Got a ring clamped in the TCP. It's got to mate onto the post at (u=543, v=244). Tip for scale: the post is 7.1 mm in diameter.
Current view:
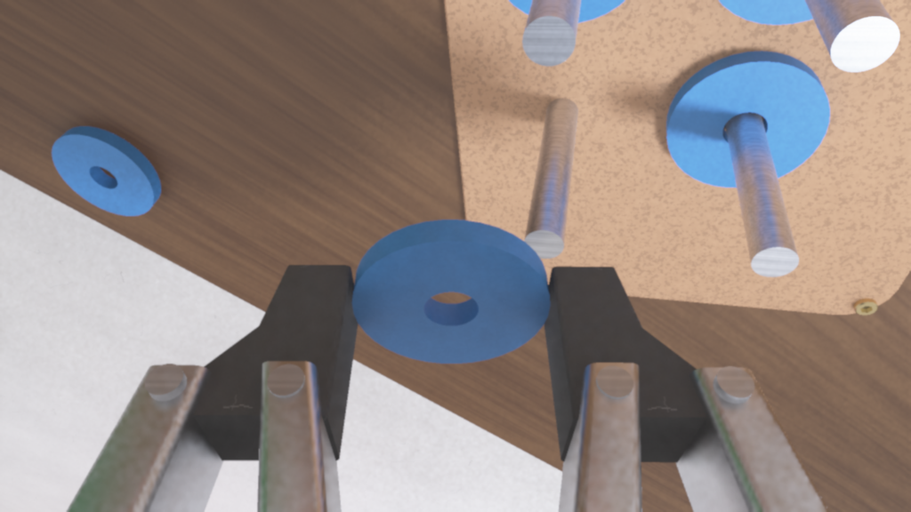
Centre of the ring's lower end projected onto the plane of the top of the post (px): (468, 225)
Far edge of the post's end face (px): (540, 258)
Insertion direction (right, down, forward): [0.20, -0.71, 0.68]
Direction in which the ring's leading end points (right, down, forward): [0.00, -0.73, 0.68]
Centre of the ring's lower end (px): (451, 287)

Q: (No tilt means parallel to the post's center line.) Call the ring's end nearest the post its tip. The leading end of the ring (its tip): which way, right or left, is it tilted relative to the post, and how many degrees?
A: Left, 11.3°

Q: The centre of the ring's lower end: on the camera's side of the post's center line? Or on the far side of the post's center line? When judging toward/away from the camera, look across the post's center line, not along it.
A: Camera's side
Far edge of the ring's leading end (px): (444, 341)
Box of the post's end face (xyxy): [524, 230, 563, 258]
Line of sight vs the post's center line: 44.6 deg
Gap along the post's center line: 14.9 mm
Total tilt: 11.3 deg
